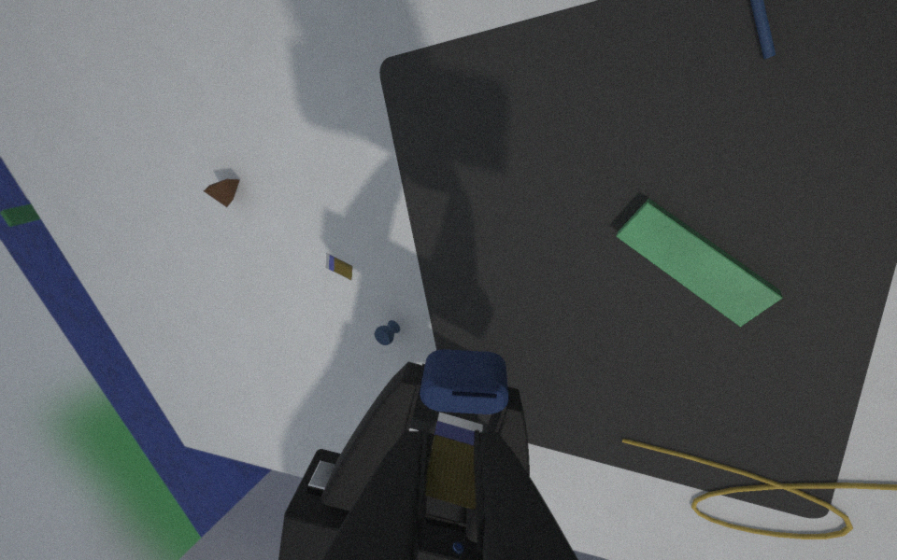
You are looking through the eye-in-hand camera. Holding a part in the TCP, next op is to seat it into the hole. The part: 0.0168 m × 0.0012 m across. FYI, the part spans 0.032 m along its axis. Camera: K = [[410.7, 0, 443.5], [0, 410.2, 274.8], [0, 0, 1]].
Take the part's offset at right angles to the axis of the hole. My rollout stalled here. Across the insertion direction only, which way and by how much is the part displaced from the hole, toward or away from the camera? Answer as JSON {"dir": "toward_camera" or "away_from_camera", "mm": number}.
{"dir": "away_from_camera", "mm": 0.9}
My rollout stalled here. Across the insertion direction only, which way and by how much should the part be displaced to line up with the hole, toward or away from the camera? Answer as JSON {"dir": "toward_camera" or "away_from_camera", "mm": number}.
{"dir": "toward_camera", "mm": 0.9}
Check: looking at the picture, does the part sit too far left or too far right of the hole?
Too far left
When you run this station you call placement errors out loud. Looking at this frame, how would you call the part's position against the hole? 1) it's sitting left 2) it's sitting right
1
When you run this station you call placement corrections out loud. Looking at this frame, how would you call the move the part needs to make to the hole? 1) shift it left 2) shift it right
2
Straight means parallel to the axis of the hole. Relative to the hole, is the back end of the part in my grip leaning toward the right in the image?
No
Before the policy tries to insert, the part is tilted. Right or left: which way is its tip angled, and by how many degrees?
Right, 4 degrees
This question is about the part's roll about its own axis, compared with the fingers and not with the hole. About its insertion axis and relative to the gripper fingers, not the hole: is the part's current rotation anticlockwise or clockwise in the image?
clockwise
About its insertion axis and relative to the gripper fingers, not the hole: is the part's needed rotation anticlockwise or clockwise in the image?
anticlockwise
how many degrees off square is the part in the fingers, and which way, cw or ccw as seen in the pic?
14° cw
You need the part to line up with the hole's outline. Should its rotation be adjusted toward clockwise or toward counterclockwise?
It should be adjusted toward counterclockwise.
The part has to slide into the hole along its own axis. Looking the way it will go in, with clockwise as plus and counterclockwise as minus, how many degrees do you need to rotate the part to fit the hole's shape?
-14°
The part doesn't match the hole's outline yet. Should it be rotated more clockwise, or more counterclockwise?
It should be rotated more counterclockwise.
